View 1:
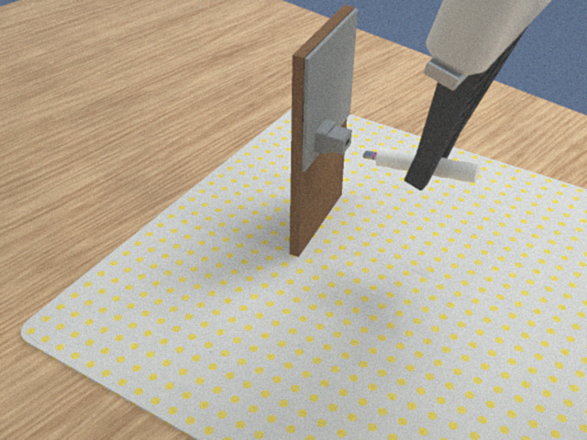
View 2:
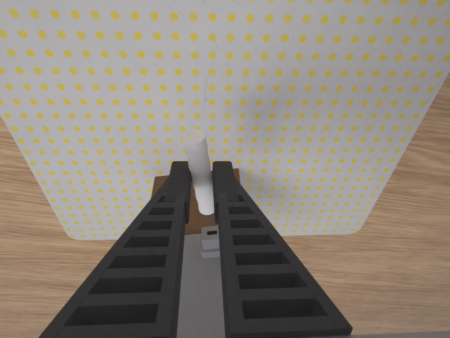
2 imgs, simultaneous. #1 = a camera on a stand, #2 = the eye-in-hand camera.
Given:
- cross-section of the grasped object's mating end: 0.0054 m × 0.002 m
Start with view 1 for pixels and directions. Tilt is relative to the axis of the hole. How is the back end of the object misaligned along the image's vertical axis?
Tilted up

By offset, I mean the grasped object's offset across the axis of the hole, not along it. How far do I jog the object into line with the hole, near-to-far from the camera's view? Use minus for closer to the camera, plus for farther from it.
-3 mm

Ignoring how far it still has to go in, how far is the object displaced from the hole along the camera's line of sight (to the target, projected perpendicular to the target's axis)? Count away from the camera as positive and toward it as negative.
+3 mm

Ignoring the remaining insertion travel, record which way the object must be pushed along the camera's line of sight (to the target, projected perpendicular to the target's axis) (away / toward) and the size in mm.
Toward, 3 mm

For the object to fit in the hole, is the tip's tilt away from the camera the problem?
Yes

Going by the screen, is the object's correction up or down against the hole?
The correction is up on the screen.
